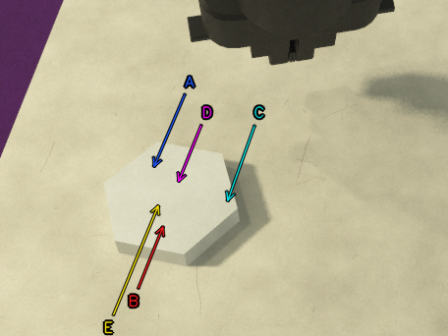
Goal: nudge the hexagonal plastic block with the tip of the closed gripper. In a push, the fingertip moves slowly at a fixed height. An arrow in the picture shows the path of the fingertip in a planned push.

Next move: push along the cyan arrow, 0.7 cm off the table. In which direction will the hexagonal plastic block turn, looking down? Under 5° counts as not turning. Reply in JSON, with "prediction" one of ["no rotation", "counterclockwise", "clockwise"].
{"prediction": "clockwise"}
